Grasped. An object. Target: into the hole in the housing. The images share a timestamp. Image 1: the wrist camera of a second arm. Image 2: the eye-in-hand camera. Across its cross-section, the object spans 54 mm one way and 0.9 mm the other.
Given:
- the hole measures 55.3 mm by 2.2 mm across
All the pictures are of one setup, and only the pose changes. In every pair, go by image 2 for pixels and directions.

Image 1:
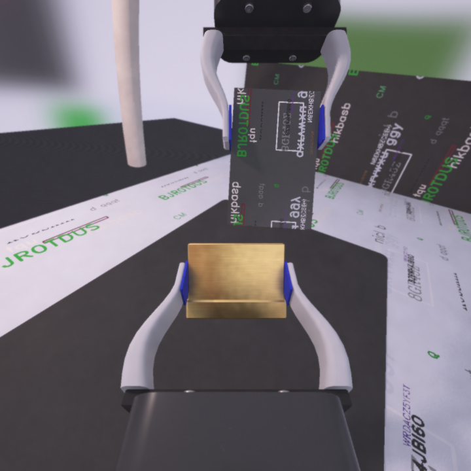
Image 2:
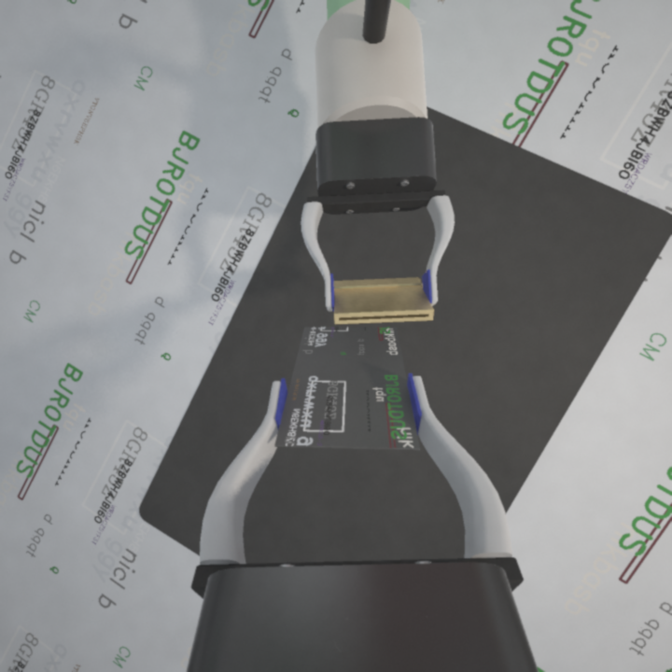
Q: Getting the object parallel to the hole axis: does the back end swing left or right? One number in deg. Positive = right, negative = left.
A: 3
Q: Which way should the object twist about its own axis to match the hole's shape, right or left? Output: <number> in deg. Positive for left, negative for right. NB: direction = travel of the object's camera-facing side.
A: 1
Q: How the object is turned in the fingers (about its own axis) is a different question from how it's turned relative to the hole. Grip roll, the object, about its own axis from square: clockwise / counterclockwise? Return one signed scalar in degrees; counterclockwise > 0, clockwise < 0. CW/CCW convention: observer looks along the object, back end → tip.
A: -1

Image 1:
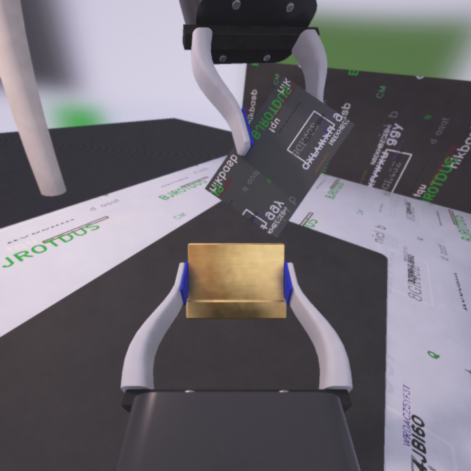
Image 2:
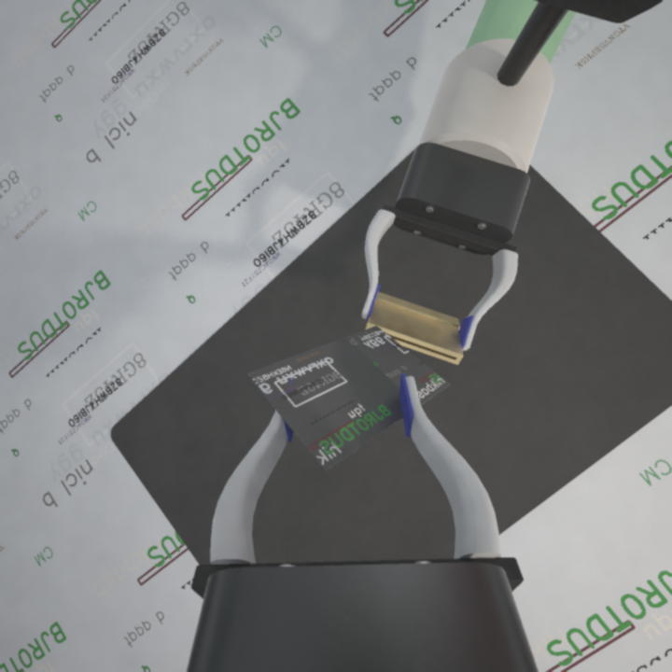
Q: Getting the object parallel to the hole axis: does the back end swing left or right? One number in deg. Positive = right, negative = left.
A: 34
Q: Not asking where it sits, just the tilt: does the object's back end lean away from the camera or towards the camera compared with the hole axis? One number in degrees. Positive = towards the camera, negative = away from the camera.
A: 9
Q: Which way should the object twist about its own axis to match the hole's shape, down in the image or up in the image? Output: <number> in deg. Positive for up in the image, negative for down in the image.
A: 1
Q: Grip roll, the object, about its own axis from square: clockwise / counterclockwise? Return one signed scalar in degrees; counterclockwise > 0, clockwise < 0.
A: -24

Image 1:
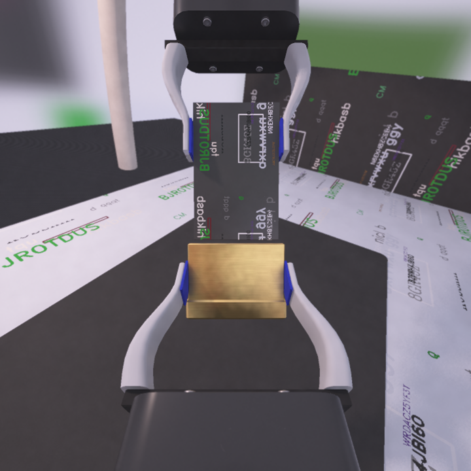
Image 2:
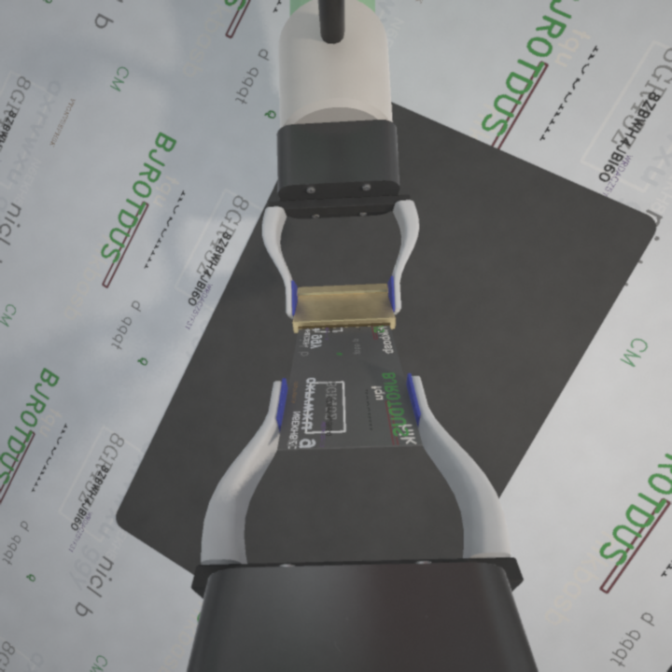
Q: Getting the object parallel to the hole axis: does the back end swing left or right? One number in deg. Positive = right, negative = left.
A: 0
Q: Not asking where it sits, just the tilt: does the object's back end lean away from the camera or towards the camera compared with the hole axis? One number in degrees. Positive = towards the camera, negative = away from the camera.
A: 0
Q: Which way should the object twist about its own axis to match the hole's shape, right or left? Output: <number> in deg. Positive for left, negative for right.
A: 0
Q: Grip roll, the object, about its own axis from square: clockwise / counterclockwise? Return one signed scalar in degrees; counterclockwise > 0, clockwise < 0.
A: 0

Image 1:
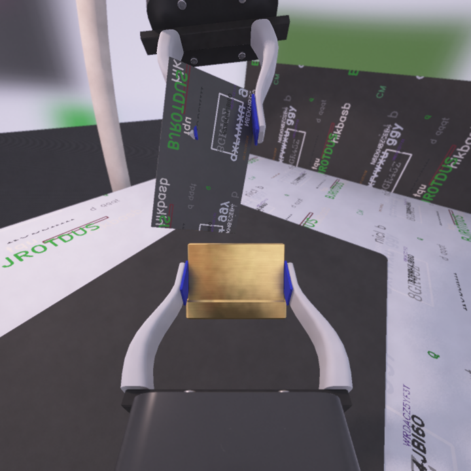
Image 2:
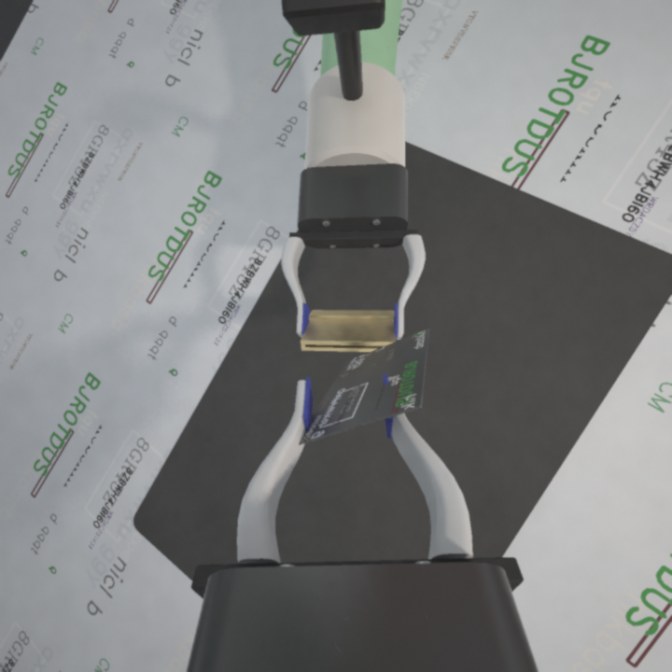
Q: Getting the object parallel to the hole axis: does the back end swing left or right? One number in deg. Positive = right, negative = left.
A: 10
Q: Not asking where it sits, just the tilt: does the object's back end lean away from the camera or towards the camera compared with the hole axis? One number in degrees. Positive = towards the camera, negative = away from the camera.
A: 8
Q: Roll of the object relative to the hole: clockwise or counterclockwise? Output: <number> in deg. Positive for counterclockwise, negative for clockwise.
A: 28
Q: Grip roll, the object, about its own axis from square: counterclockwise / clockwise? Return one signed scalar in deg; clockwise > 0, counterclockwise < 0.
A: -26

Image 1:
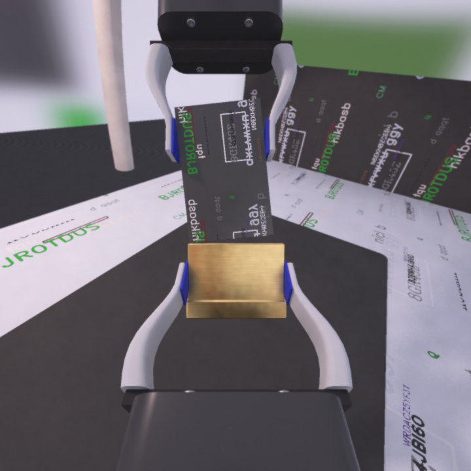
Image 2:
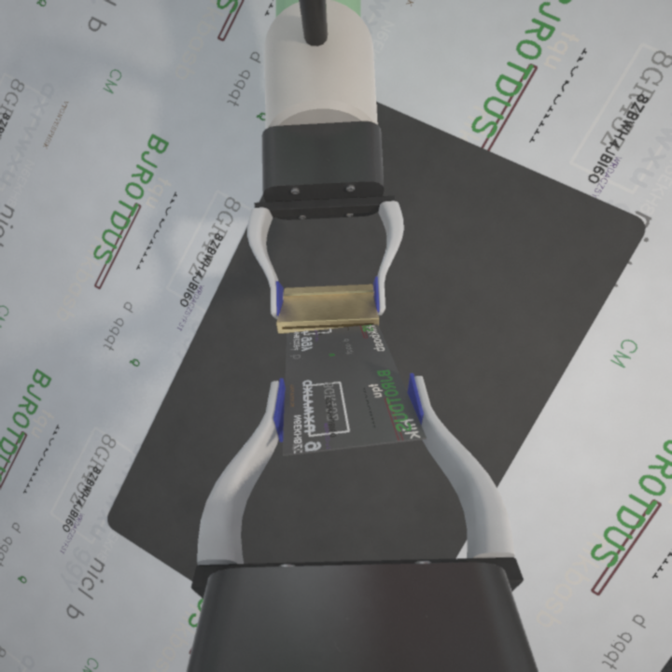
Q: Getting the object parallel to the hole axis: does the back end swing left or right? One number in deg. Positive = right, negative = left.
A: -6
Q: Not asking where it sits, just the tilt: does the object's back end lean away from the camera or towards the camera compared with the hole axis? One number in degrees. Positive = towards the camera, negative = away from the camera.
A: 0
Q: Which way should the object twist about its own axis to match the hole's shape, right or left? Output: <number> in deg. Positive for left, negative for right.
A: 0
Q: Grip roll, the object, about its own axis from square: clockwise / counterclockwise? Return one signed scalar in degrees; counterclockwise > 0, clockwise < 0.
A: 0

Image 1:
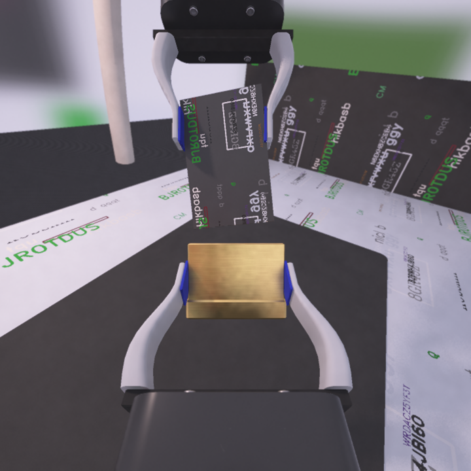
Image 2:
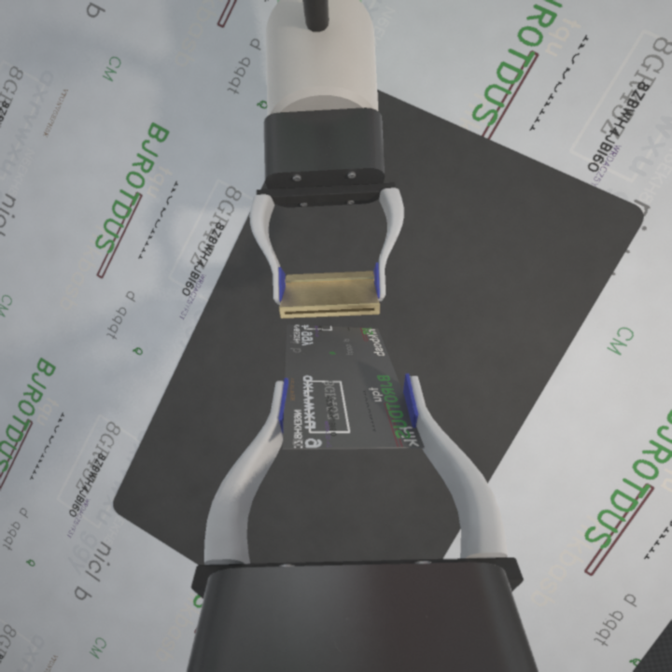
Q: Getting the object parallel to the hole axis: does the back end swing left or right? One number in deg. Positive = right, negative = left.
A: -6
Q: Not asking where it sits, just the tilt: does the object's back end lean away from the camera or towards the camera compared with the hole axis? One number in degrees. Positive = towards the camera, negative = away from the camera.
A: 0
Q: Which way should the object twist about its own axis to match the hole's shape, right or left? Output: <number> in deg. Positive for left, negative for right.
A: 9
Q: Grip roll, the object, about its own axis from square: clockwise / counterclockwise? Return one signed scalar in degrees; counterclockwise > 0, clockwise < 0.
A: -9
